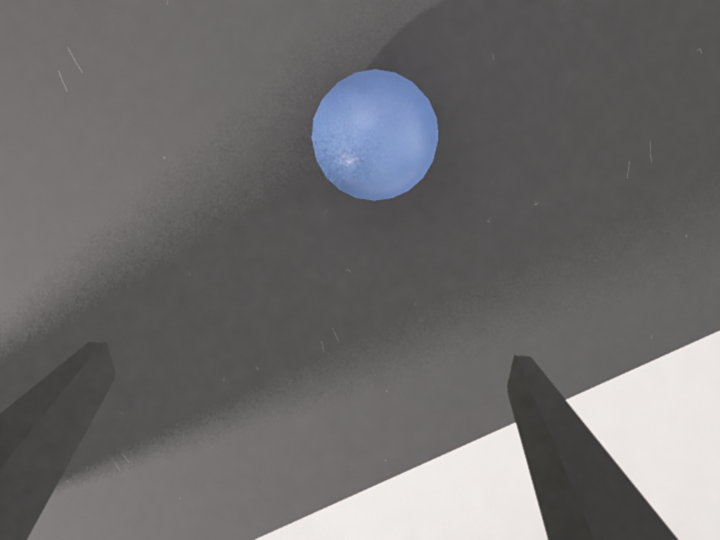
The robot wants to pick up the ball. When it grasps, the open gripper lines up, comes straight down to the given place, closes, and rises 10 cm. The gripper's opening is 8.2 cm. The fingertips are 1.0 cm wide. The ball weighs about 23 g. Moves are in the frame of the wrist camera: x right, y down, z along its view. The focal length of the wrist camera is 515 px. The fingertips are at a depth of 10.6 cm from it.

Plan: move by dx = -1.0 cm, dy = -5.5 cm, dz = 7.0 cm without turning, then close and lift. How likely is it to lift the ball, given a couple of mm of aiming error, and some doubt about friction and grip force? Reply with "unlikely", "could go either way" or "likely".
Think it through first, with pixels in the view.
Open fingertips: (181, 162) and (421, 169)
Their height above the table: 2.3 cm
Way in: a finger hits the ball at (424, 167).
Answer: unlikely

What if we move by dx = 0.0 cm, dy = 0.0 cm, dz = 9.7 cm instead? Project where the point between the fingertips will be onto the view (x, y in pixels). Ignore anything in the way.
(334, 318)

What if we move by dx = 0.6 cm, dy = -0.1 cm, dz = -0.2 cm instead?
(339, 363)
